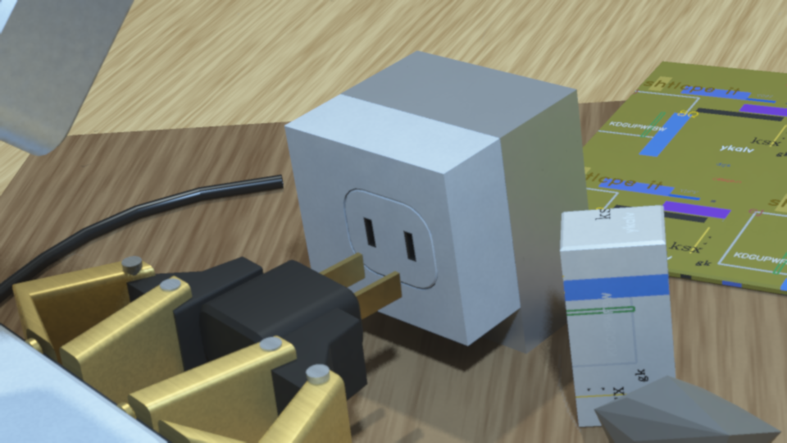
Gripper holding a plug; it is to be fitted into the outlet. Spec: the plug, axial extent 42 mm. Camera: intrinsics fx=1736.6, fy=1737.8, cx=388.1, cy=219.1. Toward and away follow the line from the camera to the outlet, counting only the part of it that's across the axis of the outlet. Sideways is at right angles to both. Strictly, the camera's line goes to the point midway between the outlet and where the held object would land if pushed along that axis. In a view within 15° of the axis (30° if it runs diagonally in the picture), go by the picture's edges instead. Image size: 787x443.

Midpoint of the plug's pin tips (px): (381, 273)
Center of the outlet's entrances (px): (389, 239)
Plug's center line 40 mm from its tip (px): (239, 349)
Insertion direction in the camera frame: [0.68, -0.43, 0.59]
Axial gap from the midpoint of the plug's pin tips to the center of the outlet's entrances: 8.6 mm
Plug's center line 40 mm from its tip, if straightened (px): (251, 359)
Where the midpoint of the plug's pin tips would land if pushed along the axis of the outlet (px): (407, 256)
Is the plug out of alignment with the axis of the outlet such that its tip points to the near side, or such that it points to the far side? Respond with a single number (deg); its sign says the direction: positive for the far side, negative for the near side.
-3
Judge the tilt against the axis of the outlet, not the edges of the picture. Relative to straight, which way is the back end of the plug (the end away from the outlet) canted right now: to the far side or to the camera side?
Far side
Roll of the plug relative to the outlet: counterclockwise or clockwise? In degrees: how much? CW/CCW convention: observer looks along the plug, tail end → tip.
Clockwise, 2°
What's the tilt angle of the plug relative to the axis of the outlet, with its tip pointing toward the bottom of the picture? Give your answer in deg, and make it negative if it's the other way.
+5
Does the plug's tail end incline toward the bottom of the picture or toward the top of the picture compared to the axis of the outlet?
Up
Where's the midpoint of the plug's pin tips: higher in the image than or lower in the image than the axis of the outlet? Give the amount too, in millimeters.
Lower, 5.5 mm
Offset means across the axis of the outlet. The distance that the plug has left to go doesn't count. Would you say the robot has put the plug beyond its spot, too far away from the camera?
No
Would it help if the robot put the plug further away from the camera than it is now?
Yes
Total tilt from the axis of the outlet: 6°
